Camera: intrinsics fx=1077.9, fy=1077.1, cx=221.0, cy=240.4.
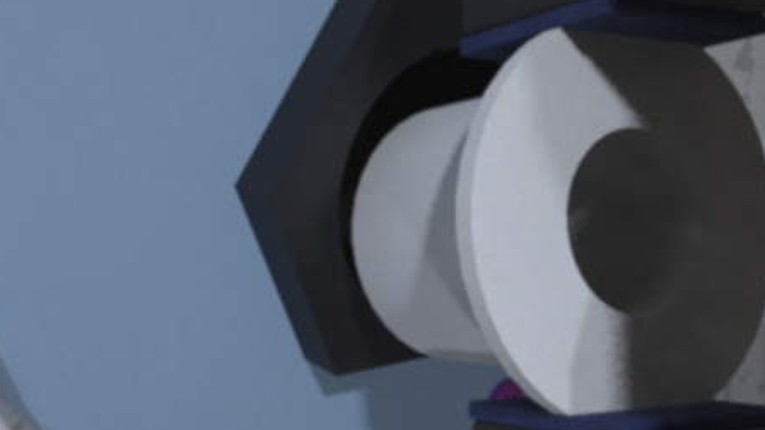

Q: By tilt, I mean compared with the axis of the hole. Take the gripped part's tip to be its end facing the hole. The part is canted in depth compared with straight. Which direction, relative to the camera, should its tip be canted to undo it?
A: Toward the camera
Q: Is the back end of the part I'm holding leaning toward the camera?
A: Yes.
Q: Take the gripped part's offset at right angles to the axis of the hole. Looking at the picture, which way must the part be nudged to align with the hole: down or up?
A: Up
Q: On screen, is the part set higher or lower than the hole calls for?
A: lower
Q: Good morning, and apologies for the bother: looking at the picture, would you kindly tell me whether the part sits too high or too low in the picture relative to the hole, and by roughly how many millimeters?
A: Too low, by 5 mm
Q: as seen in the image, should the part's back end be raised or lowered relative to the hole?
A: it should be lowered.
